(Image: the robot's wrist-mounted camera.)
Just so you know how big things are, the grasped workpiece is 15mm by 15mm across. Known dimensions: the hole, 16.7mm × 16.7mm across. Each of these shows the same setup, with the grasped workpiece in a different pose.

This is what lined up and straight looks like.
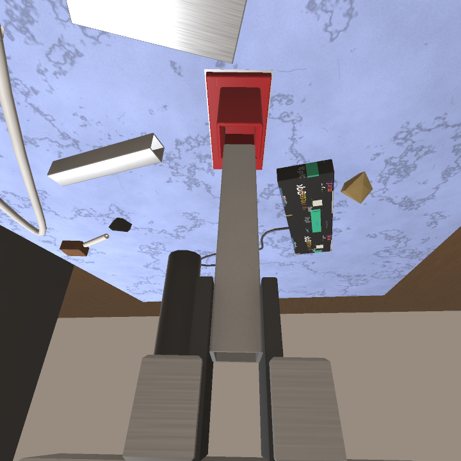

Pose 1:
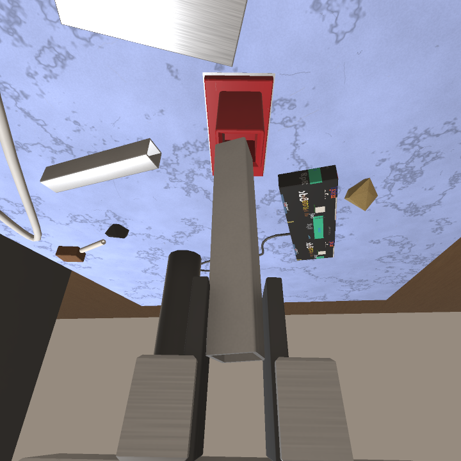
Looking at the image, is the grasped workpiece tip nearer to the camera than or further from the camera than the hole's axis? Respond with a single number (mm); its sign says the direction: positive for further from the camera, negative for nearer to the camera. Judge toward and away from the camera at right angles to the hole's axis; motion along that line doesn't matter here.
+0.1

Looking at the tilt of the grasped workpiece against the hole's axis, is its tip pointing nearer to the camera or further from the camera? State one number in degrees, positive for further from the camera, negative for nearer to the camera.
-2.2

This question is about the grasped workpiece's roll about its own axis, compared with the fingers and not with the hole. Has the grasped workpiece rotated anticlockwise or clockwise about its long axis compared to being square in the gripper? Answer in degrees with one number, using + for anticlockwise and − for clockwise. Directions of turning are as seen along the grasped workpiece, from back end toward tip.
+17.3
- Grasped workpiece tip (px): (234, 152)
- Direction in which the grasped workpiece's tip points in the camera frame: [-0.01, -0.83, 0.56]

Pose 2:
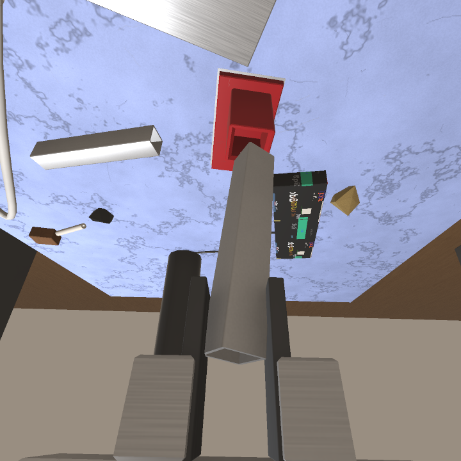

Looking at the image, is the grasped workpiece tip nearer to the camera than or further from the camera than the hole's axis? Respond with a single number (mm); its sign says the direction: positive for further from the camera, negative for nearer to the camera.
-0.1

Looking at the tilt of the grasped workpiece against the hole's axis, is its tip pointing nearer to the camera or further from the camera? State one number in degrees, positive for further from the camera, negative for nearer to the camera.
+1.2

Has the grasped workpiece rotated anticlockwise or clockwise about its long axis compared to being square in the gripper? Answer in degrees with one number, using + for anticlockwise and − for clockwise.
-31.5
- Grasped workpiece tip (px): (253, 159)
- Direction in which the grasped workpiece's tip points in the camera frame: [0.11, -0.80, 0.60]

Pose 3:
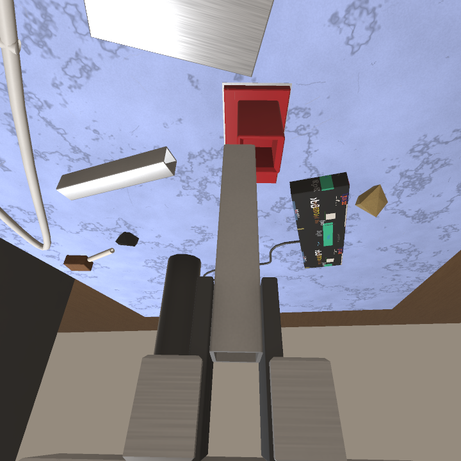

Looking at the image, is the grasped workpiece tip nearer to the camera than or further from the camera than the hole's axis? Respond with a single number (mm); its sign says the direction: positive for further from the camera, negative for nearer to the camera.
-2.1

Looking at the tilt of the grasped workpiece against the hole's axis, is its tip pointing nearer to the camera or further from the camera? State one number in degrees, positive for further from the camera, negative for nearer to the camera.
-2.5

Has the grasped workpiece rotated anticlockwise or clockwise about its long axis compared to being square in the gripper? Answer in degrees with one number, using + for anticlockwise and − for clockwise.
0.0
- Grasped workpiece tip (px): (239, 157)
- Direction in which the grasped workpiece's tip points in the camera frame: [0.02, -0.81, 0.59]

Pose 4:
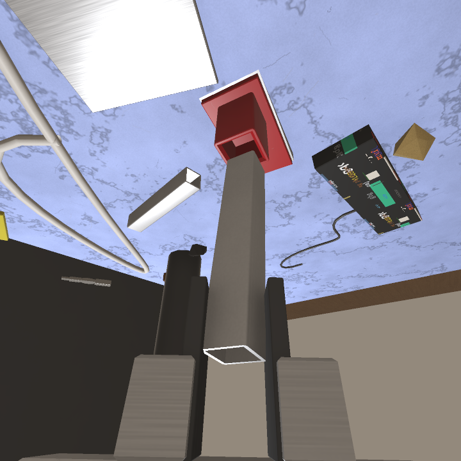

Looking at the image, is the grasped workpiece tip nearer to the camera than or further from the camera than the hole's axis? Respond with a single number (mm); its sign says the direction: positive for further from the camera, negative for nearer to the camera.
+0.5

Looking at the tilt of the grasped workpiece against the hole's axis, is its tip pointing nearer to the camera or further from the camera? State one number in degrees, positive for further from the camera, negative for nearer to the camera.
+4.8

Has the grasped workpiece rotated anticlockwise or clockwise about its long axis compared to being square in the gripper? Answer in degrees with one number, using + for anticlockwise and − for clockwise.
+27.0
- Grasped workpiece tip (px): (246, 166)
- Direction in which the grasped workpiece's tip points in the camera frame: [0.06, -0.76, 0.65]

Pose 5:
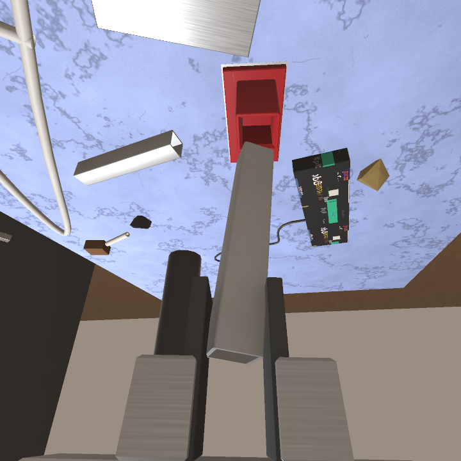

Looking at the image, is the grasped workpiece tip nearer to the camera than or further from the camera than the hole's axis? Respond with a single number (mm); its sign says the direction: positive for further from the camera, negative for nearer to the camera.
-0.5

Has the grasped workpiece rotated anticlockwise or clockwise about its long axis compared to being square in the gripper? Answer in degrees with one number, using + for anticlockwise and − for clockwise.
-16.2
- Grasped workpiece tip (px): (254, 157)
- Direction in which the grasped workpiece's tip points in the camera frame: [0.11, -0.81, 0.58]

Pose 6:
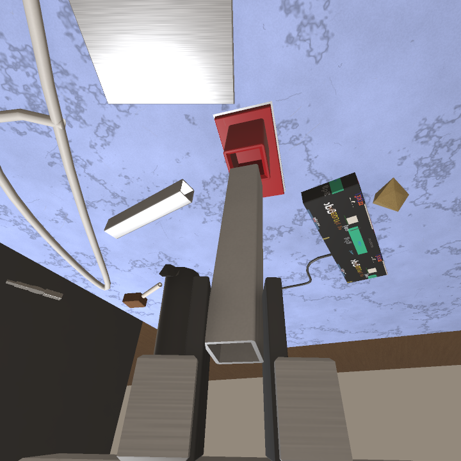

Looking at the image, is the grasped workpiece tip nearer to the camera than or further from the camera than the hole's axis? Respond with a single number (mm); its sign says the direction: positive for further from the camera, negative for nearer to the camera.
-0.2

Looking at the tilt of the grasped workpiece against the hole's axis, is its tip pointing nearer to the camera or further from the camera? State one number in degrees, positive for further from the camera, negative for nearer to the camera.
0.0

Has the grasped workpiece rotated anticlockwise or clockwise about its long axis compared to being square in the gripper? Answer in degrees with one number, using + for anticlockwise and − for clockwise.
+14.3
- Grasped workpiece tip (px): (246, 178)
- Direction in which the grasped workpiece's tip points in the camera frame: [0.07, -0.69, 0.72]
